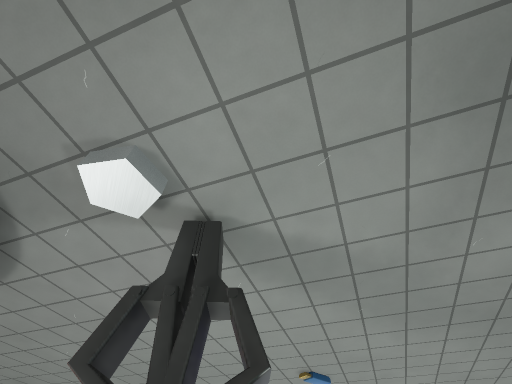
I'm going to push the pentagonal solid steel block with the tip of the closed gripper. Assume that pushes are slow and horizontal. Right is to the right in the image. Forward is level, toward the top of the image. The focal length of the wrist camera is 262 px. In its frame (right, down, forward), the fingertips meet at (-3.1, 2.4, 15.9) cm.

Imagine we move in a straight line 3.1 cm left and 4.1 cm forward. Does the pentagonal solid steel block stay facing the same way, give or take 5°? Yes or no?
No

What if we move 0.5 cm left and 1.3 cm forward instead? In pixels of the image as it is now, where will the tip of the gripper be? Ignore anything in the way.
(192, 216)

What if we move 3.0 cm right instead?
(253, 231)

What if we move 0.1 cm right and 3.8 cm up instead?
(193, 288)

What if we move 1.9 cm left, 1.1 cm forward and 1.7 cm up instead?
(160, 241)
